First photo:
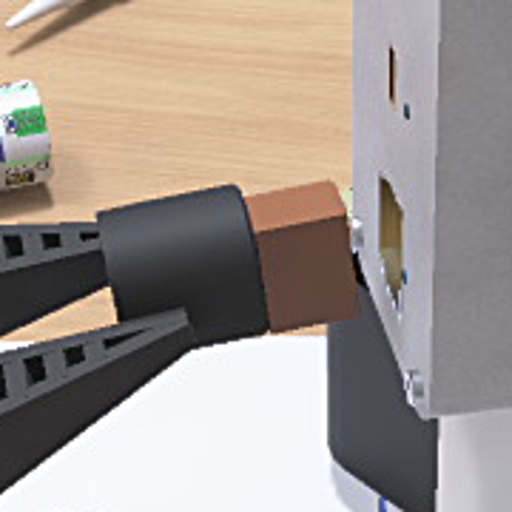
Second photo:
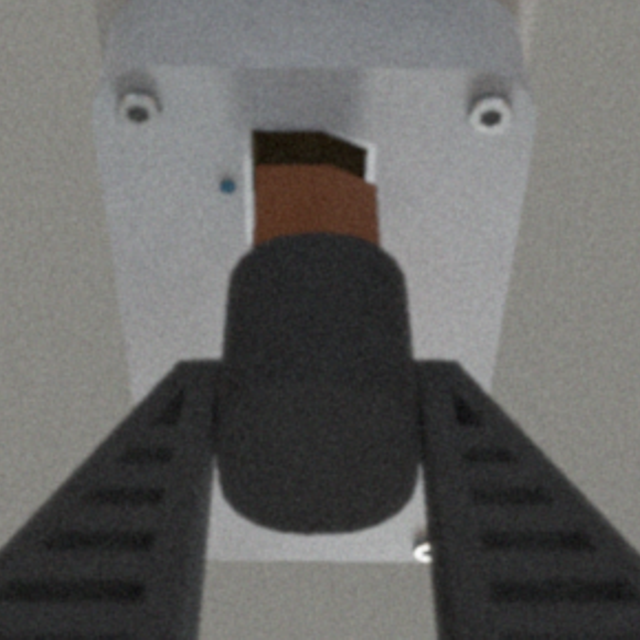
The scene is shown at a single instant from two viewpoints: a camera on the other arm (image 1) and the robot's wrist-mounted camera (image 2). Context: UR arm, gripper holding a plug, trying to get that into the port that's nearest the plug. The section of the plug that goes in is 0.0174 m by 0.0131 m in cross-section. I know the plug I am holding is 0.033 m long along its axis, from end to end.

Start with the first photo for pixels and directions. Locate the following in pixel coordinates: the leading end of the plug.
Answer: (344, 239)
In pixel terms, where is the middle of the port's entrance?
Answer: (390, 238)
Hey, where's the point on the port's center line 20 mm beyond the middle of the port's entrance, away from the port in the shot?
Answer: (248, 255)
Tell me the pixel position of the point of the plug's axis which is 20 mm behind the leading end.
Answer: (203, 268)
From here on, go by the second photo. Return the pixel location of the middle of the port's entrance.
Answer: (309, 186)
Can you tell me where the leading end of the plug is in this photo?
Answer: (316, 225)
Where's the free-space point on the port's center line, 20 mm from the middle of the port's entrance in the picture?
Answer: (307, 321)
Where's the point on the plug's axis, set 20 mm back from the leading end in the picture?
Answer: (317, 356)
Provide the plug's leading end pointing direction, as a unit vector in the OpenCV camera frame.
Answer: [0.00, -0.56, 0.83]
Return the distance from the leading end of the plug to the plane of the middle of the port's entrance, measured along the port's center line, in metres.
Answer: 0.006
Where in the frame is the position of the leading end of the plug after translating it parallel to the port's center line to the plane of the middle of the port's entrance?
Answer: (317, 186)
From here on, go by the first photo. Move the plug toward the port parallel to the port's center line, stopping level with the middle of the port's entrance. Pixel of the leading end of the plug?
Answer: (388, 234)
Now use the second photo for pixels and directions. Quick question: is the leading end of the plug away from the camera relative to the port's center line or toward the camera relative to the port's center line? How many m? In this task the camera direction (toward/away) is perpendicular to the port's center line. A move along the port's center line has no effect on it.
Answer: 0.000 m
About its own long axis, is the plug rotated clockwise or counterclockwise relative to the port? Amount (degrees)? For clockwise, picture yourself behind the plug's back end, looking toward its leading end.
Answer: 0.7 degrees counterclockwise
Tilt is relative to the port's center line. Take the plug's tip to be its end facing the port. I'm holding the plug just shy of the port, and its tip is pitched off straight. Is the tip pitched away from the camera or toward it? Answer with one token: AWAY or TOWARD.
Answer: AWAY
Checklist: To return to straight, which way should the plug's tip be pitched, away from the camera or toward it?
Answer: The tip should be pitched 6.1° toward the camera.
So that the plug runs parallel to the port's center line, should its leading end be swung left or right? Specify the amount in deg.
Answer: 0.4 degrees right
